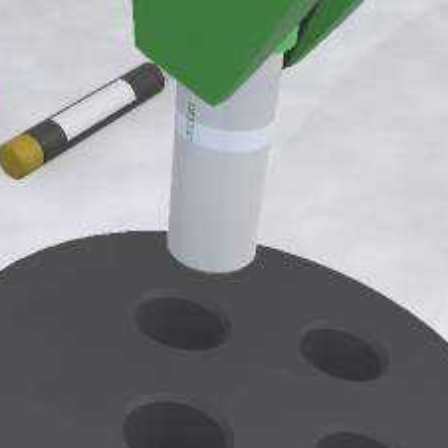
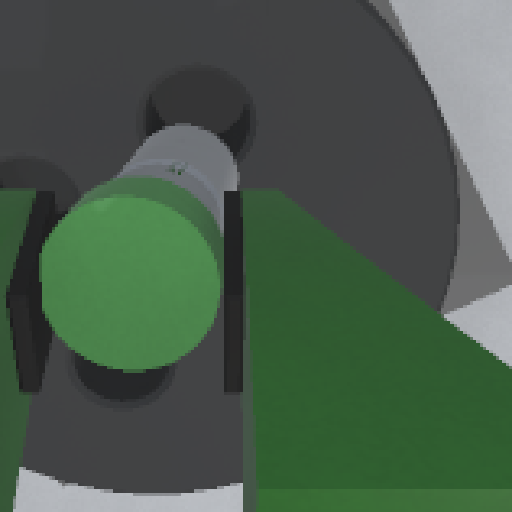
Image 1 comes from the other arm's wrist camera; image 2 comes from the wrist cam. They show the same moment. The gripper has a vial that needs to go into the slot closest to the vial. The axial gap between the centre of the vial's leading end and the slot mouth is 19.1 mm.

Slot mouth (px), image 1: (181, 318)
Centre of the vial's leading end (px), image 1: (211, 251)
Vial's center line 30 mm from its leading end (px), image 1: (226, 103)
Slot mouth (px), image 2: (196, 123)
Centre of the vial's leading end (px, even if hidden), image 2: (185, 175)
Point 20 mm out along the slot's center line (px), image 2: (193, 157)
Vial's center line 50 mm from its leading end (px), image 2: (131, 279)
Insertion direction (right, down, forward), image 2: [0.00, -0.33, 0.94]
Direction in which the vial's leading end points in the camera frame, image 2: [0.09, -0.24, 0.97]
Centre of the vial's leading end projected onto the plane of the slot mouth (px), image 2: (189, 141)
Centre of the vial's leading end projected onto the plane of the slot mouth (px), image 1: (192, 328)
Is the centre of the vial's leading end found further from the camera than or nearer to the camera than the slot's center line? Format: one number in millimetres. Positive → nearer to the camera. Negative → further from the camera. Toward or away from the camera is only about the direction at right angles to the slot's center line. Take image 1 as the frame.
2.6
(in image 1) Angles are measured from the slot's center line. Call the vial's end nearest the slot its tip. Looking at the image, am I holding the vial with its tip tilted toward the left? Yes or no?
No
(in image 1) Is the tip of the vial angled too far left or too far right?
Too far right
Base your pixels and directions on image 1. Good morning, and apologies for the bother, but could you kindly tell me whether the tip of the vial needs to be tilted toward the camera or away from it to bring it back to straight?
Toward
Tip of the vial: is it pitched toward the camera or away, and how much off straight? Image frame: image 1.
Away, 3°
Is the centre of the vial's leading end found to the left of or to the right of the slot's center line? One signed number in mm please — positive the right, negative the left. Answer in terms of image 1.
2.8
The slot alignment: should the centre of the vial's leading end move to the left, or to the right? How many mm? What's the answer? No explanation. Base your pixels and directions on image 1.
Left, 2.8 mm
